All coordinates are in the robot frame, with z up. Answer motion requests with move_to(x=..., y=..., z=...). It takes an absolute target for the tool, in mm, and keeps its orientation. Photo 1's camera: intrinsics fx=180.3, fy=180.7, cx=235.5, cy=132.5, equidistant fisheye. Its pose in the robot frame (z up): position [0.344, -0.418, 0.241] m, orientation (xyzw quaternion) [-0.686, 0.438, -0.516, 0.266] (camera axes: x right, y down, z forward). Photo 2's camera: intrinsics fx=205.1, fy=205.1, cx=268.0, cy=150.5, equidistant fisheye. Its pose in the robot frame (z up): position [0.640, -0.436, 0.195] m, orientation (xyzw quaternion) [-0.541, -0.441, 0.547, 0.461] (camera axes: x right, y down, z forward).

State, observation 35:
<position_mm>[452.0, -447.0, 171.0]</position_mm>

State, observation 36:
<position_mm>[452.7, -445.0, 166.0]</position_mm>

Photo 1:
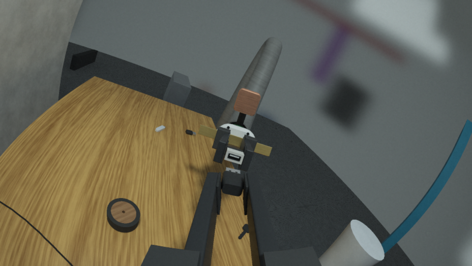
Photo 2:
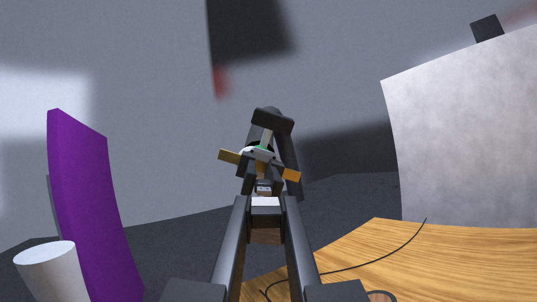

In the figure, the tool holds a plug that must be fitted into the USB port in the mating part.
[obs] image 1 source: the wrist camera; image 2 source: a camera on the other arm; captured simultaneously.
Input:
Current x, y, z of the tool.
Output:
[452.7, -445.0, 166.0]

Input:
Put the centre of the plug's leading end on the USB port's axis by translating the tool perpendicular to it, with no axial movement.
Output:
move_to(x=453.9, y=-444.7, z=170.9)

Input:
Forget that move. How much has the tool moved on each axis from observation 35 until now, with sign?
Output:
[0.7, 2.0, -5.0]

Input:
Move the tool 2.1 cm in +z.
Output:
move_to(x=452.7, y=-445.0, z=187.0)
